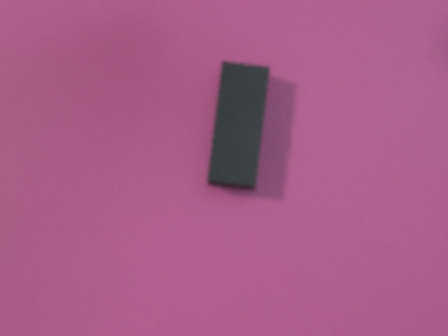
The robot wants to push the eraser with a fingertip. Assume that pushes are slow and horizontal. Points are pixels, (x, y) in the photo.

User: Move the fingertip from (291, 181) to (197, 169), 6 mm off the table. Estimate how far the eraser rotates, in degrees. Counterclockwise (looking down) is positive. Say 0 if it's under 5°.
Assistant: -56
